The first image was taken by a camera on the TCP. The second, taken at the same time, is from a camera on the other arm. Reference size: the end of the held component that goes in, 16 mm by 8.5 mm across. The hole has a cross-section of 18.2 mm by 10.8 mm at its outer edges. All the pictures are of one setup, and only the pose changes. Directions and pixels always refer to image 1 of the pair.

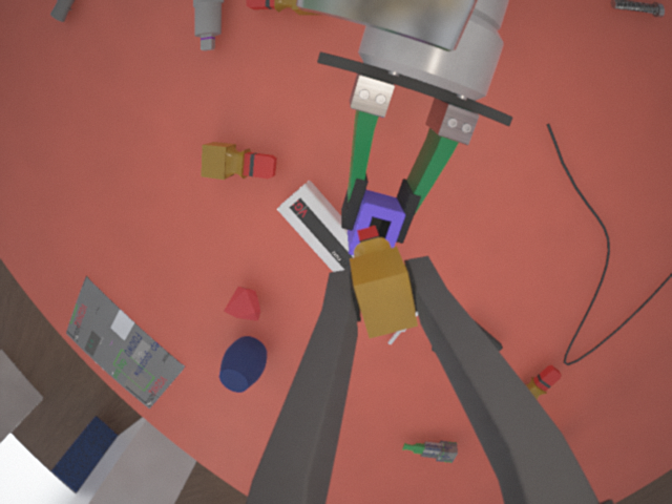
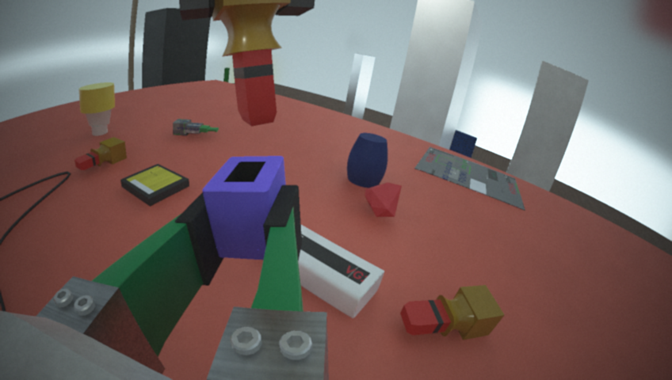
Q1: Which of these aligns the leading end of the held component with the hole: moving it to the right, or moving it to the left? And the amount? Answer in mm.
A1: Right, 4.3 mm
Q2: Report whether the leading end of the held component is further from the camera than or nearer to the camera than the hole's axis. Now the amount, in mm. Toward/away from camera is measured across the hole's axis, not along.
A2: Nearer, 6.4 mm
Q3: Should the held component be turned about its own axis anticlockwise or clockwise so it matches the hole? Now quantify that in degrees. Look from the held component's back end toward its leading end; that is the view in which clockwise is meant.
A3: Clockwise, 30°
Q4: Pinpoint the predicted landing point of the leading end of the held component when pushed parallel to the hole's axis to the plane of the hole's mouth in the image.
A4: (365, 225)
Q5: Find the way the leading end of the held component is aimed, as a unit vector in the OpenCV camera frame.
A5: [-0.04, -0.46, 0.89]

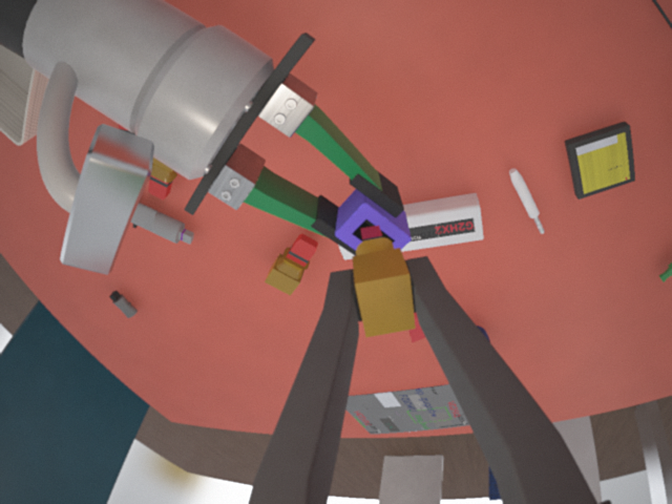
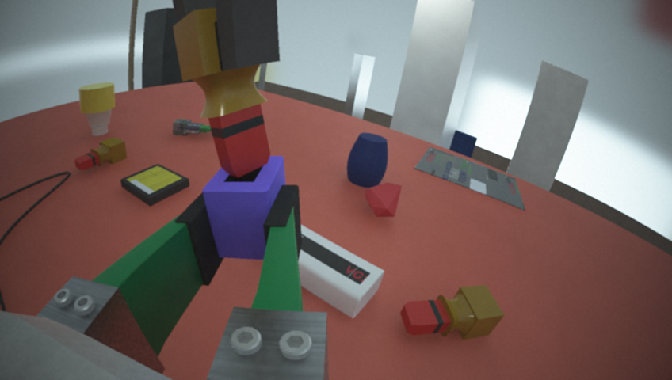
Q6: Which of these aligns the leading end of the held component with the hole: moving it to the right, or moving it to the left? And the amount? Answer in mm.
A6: Right, 0.7 mm
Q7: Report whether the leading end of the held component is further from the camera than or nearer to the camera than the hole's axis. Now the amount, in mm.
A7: Further, 0.5 mm
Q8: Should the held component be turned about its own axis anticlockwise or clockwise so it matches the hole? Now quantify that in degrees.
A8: Anticlockwise, 40°
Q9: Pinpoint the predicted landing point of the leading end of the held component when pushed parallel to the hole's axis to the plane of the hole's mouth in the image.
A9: (372, 238)
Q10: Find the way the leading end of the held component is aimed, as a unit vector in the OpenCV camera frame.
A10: [-0.01, -0.47, 0.88]

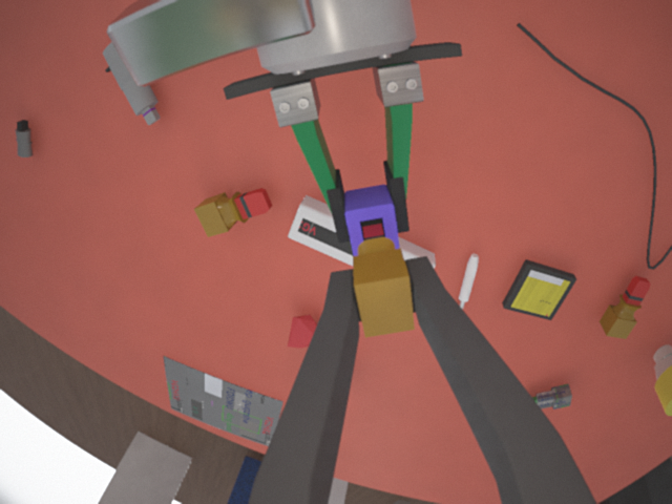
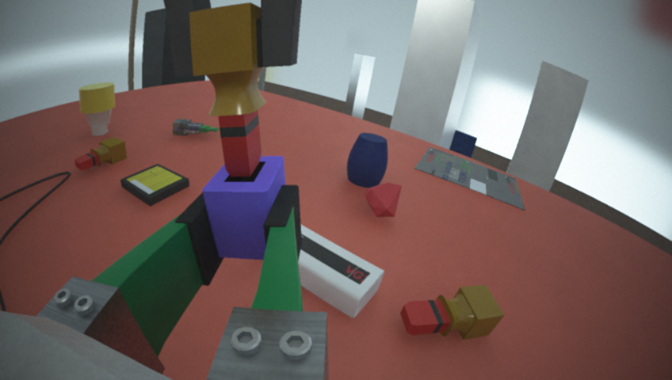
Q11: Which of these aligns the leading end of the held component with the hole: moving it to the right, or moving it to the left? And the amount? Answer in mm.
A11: 0.0 mm
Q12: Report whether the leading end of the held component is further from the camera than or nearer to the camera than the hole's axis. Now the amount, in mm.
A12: 0.0 mm
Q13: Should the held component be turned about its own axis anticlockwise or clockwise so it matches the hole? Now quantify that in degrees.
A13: 0°
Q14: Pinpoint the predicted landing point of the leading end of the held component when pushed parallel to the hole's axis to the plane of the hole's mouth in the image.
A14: (374, 236)
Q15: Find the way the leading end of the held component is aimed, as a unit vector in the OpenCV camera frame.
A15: [0.01, -0.49, 0.87]
